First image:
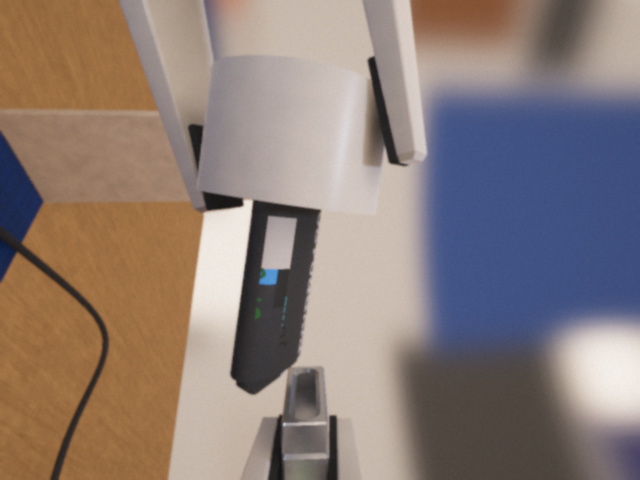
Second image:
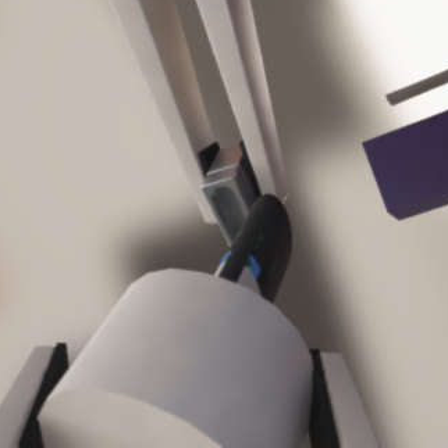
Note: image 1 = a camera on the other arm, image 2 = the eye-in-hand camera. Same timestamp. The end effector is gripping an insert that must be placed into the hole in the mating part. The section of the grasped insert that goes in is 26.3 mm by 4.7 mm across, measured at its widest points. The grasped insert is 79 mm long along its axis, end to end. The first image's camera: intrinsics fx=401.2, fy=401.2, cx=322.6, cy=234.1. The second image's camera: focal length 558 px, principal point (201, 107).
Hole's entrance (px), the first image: (305, 390)
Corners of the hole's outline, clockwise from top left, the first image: (296, 370), (315, 369), (316, 416), (292, 417)
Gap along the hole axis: 1.7 mm
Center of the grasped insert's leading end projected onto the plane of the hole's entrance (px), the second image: (275, 224)
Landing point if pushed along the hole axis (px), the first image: (265, 388)
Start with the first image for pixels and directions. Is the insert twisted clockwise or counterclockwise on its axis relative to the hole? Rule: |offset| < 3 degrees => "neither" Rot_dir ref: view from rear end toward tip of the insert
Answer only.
Clockwise
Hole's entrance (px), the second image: (239, 228)
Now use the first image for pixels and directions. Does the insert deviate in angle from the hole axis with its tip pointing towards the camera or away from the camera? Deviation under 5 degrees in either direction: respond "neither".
neither
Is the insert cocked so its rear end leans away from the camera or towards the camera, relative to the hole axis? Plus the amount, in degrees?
1 degree towards
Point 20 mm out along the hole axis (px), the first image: (304, 318)
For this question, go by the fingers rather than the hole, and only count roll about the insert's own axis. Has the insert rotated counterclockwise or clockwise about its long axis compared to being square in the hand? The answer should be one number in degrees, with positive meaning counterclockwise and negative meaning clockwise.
1
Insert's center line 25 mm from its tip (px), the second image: (248, 285)
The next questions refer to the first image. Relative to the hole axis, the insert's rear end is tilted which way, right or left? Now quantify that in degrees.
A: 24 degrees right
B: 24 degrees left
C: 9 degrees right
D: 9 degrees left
C
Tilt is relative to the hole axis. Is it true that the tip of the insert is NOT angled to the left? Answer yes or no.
no
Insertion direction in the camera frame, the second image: [0.24, -0.36, 0.90]
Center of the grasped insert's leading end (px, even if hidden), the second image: (275, 227)
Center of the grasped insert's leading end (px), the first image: (265, 383)
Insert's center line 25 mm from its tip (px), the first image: (277, 295)
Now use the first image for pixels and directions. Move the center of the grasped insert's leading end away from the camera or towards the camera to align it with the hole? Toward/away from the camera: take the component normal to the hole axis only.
Towards
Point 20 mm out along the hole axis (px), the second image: (225, 270)
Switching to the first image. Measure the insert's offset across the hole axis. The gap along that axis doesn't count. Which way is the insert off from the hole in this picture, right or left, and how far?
Left, 10.9 mm
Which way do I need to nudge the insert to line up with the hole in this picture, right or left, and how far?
Right, 10.9 mm
